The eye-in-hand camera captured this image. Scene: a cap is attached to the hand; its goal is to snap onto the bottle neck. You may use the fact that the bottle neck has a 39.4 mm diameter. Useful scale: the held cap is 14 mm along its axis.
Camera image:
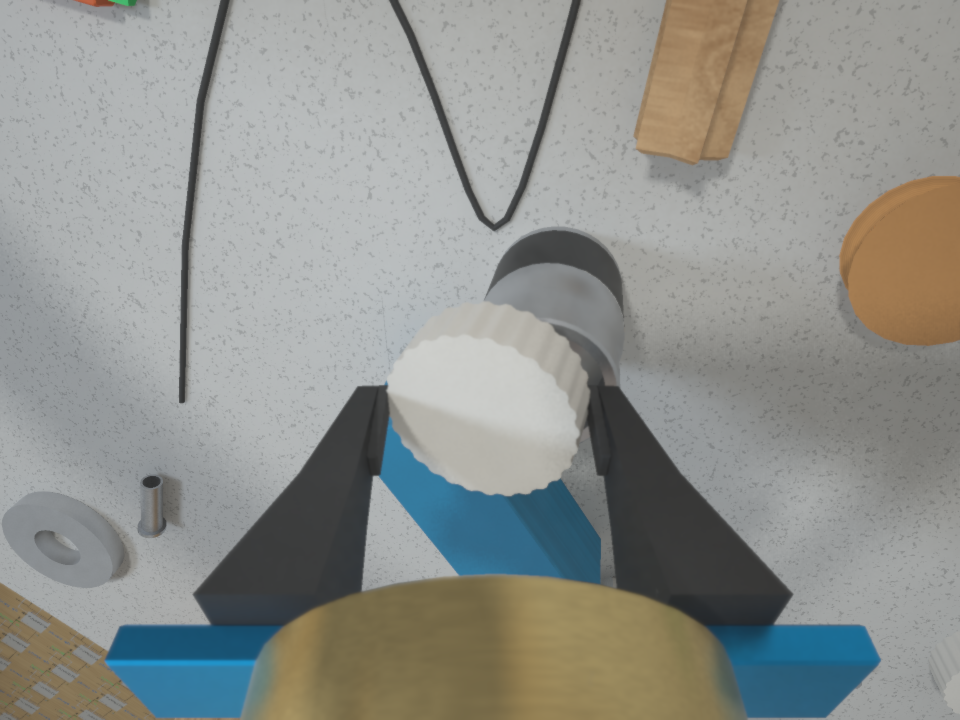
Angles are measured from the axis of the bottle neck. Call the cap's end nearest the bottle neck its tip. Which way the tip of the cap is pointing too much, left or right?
It points too much to the right.
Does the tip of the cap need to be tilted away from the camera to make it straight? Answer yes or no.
yes
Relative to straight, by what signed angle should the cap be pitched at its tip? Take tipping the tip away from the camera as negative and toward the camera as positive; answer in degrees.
-5°
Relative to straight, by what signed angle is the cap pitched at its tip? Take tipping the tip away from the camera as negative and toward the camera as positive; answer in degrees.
+5°
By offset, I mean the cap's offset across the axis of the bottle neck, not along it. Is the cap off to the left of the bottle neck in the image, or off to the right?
It's off to the left.
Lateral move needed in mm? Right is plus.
10.6 mm
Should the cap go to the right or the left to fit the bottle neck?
It should go to the right.
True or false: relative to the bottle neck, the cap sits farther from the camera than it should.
False
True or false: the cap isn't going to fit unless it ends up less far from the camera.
False
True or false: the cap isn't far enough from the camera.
True
